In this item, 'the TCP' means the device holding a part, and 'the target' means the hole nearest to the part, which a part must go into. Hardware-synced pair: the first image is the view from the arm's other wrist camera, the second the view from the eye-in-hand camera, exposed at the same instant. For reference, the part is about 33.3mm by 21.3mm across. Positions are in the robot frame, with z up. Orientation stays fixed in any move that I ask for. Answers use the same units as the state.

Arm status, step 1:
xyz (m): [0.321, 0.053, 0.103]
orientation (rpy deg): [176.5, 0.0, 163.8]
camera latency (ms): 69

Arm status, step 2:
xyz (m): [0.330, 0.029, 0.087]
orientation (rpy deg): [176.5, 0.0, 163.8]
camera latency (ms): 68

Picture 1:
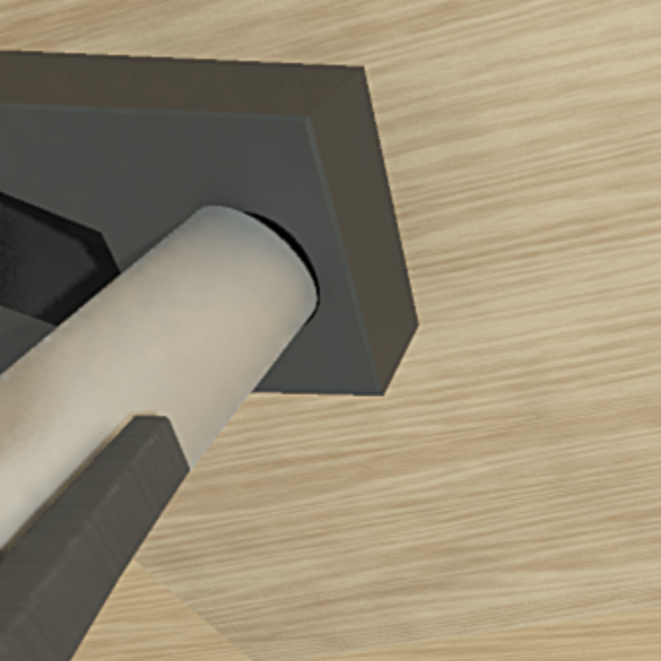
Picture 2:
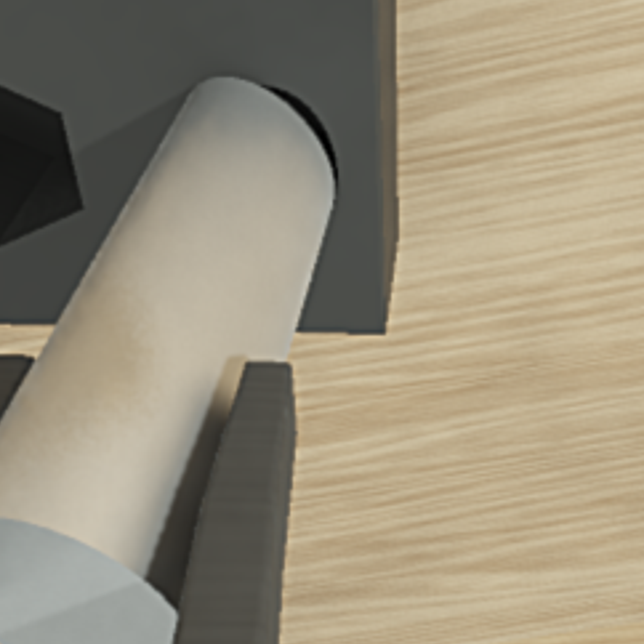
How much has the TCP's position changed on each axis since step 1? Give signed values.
[0.009, -0.024, -0.016]
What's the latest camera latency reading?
68 ms
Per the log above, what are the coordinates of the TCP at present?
[0.330, 0.029, 0.087]
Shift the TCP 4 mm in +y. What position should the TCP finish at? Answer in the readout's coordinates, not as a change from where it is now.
[0.330, 0.033, 0.087]
